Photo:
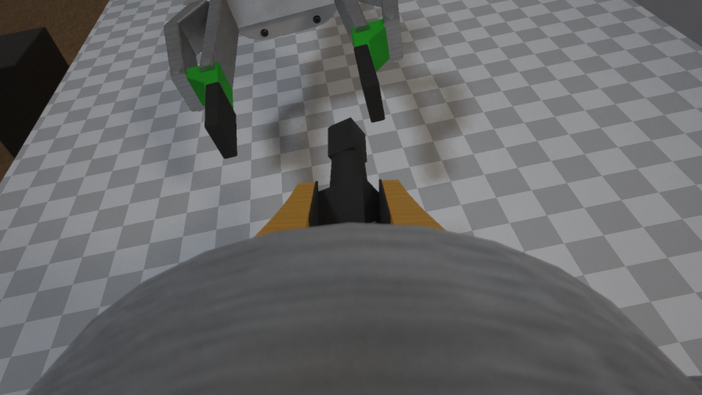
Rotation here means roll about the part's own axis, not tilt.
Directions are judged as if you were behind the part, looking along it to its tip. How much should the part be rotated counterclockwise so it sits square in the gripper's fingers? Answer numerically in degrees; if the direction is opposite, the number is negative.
-29
